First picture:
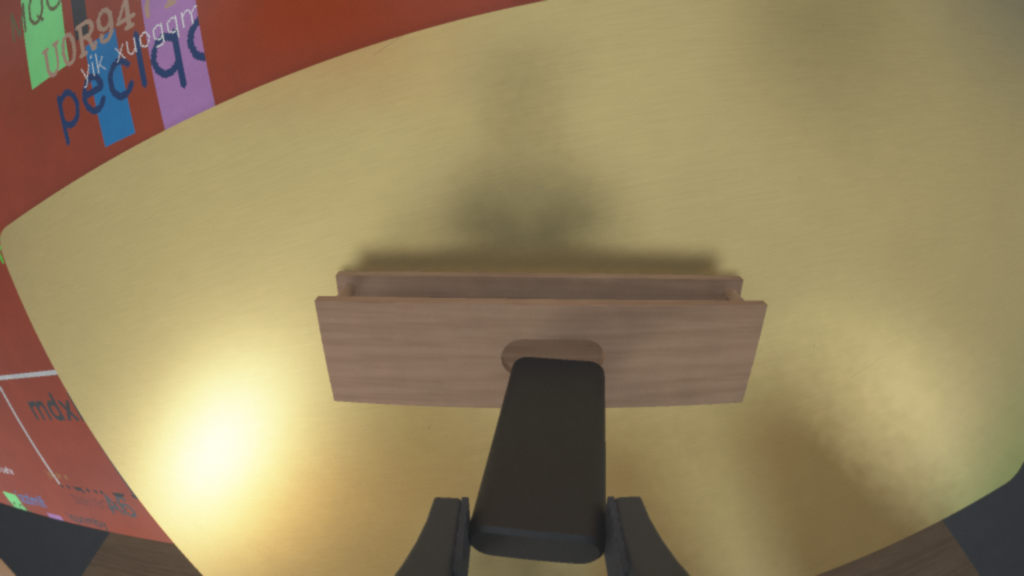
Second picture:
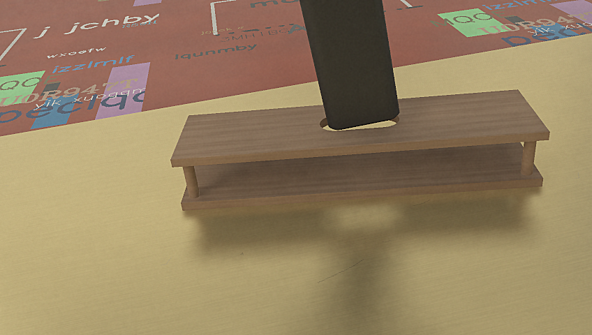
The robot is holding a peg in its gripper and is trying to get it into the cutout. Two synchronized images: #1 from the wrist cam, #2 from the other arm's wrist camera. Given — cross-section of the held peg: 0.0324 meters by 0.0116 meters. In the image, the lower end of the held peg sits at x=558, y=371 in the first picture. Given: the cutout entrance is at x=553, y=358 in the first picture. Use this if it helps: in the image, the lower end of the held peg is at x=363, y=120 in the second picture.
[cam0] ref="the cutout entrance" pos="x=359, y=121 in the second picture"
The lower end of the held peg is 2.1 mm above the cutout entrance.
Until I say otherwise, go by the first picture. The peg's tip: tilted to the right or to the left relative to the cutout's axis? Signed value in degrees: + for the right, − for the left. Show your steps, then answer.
Tip at x=558, y=371
50 mm back along its center line: x=545, y=473
If it were straight, that would be at x=570, y=473
The difference has a component of 24.8 px to the left
At about 3.75 px/mm, that's 24.8 / 3.75 = 6.6 mm
Its tail end leans asin(6.6 / 50) = 8° that way, so its tip points to the right
=> 8
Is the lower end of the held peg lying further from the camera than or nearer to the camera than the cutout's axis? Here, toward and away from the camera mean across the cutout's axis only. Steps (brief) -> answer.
The first picture: tip at x=558, y=371, cutout at x=553, y=358
The second picture: tip at x=363, y=120, cutout at x=359, y=121
Let g be the gap along the axis, d the offset away from the first picture's camera, and s the offset to the right in the first picture
s ≈ 1.3 mm
In the first picture it looks 4.6 mm out along the axis: 0.53 g + 0.85 d - 0.01 s = 4.6
In the second picture it looks 0.2 mm out along the axis: 0.89 g - 0.44 d + 0.09 s = 0.2
Solving: g = 2.1 mm, d = 4.1 mm
=> Further
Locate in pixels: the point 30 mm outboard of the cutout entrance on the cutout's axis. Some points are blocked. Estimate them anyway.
x=558, y=411
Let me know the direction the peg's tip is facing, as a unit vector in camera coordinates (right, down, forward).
[0.13, -0.40, 0.91]
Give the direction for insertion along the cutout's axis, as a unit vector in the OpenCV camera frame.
[0.00, -0.40, 0.92]
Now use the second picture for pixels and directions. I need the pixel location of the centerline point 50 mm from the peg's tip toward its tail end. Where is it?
x=343, y=12
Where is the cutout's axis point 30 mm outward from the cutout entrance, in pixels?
x=356, y=58
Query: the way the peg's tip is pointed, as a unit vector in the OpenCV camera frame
[0.23, 0.83, 0.51]
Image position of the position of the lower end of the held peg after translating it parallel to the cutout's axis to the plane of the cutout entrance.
x=364, y=124
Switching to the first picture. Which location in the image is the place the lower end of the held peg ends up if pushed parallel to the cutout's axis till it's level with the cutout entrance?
x=558, y=367
